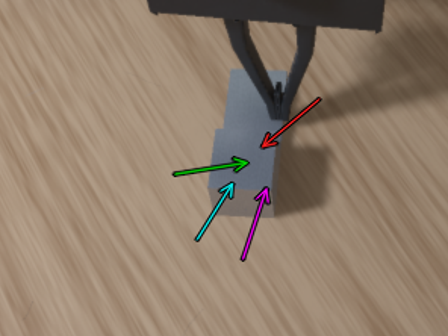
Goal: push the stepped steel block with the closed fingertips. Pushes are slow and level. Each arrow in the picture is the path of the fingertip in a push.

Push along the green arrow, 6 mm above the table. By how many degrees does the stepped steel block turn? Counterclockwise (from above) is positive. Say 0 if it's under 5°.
0
